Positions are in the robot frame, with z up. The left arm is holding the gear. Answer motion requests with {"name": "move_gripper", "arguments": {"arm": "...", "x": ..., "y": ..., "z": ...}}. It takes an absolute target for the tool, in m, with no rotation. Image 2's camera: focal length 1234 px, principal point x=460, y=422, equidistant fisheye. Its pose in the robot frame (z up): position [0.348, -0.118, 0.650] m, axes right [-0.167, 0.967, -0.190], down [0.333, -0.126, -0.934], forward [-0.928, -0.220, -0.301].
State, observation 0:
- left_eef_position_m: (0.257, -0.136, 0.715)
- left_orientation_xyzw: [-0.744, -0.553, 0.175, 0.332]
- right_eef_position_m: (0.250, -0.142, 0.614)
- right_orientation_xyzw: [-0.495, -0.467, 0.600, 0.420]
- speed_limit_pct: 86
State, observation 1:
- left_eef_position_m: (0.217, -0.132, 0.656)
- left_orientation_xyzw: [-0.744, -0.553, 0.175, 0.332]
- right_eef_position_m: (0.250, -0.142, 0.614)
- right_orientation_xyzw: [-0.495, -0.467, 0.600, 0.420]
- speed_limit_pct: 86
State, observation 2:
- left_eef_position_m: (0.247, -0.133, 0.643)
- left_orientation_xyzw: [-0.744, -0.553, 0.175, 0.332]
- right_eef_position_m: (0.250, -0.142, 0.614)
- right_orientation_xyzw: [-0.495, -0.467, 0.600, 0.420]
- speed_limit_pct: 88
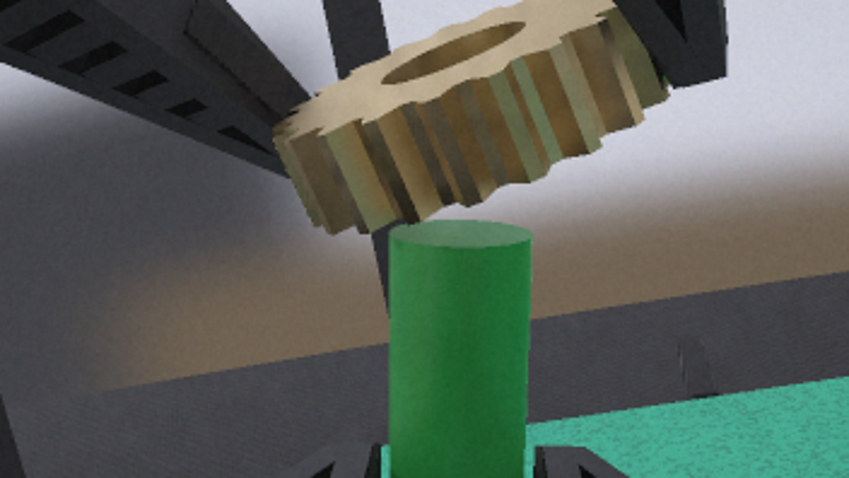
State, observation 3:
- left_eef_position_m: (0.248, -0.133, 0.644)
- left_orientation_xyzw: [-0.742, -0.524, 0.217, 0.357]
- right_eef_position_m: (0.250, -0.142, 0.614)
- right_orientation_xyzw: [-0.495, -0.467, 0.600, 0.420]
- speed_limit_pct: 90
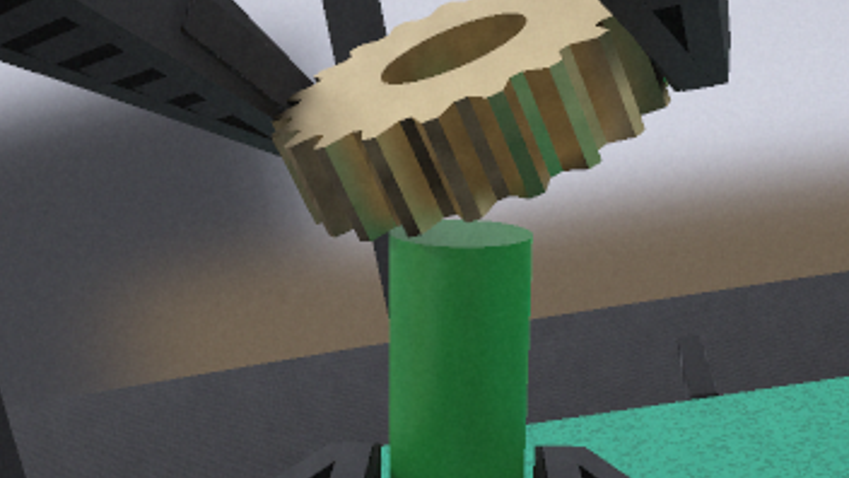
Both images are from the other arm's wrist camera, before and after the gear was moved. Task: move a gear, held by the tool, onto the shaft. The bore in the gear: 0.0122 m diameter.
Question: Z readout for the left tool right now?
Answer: 0.644
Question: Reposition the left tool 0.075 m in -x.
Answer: {"name": "move_gripper", "arguments": {"arm": "left", "x": 0.173, "y": -0.133, "z": 0.644}}
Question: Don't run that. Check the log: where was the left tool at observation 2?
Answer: (0.247, -0.133, 0.643)
